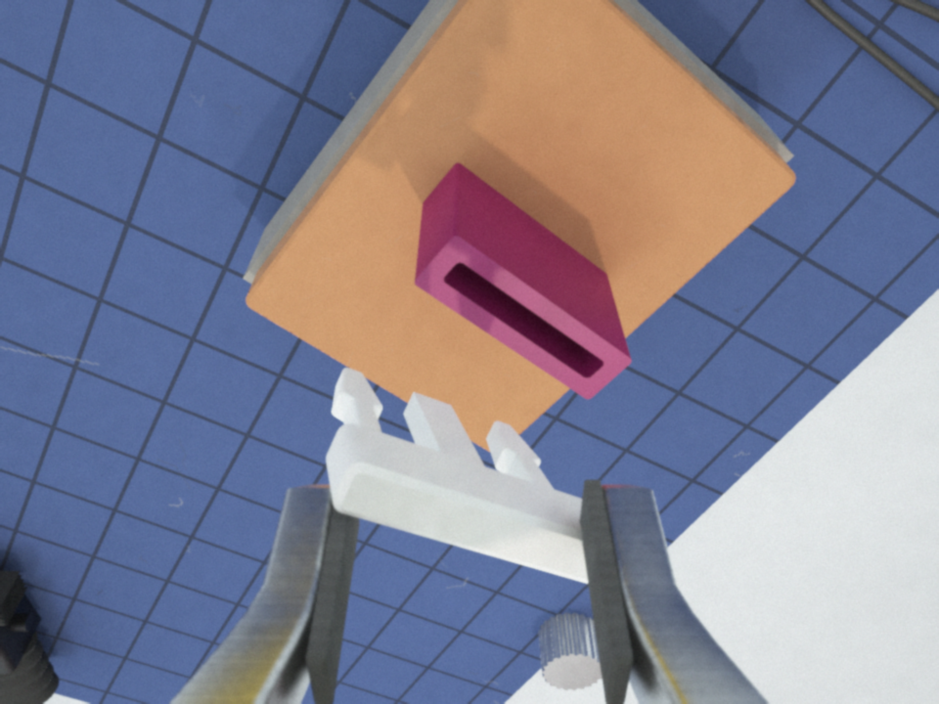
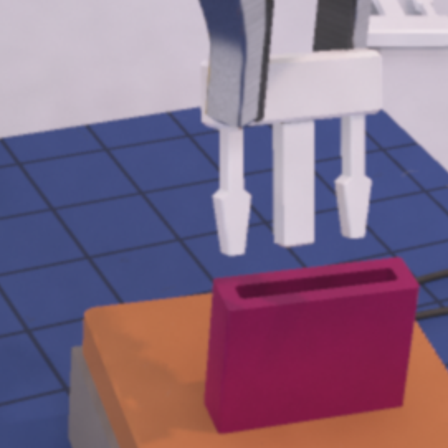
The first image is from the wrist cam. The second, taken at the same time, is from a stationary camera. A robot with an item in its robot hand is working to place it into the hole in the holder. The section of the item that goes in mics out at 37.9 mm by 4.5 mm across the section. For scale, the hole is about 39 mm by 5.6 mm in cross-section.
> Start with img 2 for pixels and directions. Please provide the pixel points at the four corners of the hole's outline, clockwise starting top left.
[233, 286], [391, 267], [399, 280], [240, 299]

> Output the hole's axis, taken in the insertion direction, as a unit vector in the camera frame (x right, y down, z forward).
[-0.16, 0.87, 0.47]

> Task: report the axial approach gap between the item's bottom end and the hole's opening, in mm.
22.1

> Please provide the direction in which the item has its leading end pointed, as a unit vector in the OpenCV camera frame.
[-0.02, 0.99, 0.17]

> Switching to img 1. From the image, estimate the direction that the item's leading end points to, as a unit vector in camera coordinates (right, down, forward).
[-0.24, -0.33, 0.91]

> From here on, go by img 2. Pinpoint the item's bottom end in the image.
[294, 244]

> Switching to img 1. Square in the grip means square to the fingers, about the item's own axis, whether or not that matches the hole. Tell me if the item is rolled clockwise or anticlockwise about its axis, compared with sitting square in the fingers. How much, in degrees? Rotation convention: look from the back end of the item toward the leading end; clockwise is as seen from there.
26° clockwise

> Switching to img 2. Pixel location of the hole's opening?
[317, 283]

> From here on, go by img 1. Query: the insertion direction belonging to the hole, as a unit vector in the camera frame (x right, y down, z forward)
[0.00, -0.58, 0.82]

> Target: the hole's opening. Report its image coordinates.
[526, 323]

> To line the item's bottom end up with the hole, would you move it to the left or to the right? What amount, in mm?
19.4 mm right

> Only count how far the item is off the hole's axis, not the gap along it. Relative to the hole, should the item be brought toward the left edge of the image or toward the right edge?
It should be brought toward the right edge.

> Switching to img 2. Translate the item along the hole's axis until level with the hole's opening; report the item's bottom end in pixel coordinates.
[286, 326]

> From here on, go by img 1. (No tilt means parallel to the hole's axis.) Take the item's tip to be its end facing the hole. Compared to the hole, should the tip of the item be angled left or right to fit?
Right.

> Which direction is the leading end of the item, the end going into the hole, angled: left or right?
left

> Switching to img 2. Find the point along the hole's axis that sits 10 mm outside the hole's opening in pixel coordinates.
[321, 247]

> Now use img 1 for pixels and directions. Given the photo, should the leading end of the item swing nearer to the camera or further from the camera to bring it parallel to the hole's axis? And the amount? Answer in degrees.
15° nearer

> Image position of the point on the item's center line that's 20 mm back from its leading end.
[450, 457]

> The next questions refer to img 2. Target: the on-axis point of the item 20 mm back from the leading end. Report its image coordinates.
[293, 155]

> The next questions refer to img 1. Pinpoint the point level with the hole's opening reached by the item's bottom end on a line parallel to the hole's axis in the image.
[431, 339]

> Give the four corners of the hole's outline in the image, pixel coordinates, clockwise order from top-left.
[459, 260], [606, 363], [587, 379], [441, 280]

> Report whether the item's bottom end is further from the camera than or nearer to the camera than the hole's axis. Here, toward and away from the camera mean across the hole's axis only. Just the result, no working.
further

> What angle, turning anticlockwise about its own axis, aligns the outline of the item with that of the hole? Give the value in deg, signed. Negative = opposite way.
-11

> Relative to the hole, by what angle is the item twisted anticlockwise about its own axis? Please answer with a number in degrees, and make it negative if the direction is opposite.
11

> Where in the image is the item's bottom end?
[426, 408]

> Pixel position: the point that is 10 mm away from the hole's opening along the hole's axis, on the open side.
[529, 351]

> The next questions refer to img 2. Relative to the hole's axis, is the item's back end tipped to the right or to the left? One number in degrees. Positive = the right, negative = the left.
-6

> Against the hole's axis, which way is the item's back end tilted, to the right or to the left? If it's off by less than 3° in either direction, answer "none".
left

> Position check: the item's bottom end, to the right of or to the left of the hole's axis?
left

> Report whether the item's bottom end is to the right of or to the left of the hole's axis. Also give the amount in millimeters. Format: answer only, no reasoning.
6.2 mm left

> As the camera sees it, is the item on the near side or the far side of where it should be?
the near side

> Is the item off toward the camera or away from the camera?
toward the camera
